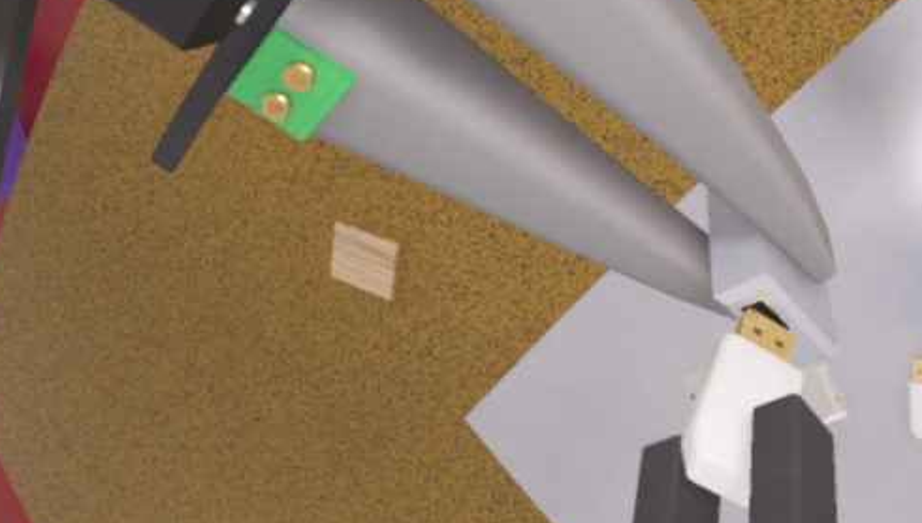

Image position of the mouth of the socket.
[766, 319]

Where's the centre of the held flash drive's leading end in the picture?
[767, 327]

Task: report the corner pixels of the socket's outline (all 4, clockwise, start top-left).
[740, 308], [761, 298], [791, 329], [770, 338]

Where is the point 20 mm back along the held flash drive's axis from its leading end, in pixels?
[750, 391]

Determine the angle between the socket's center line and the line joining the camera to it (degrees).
52

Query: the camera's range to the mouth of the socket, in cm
17.2 cm

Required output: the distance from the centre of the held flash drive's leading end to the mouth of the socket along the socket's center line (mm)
2

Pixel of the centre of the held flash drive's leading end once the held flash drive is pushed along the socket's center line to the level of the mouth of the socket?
[766, 319]

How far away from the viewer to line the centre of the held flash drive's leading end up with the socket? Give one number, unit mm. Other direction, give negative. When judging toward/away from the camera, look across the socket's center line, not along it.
0

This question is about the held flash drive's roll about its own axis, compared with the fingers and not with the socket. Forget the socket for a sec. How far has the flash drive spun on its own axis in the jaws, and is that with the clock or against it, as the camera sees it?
29 degrees against the clock

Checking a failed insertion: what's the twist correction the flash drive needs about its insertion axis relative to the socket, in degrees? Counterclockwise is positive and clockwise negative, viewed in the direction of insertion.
-29°

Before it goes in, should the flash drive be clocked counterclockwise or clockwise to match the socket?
clockwise

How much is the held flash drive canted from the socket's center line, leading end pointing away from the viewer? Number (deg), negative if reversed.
15

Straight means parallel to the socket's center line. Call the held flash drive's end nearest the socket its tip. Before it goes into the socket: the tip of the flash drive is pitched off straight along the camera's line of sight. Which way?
Away from the lens

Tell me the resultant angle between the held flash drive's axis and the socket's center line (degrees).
20
